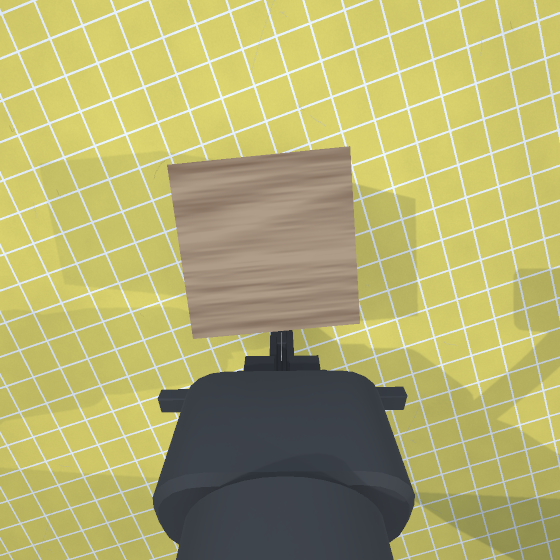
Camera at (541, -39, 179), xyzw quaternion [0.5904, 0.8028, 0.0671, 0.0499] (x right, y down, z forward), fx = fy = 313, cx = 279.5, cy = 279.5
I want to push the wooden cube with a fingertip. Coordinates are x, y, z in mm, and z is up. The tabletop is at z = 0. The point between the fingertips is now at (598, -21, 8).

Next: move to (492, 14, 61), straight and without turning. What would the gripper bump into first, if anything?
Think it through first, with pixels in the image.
Path of the gripper's tip: (281, 334) to (464, 137)
Height above the table: 8 mm to 61 mm
After 16 mm, a finger hits the wooden cube at (286, 301).
Answer: The wooden cube
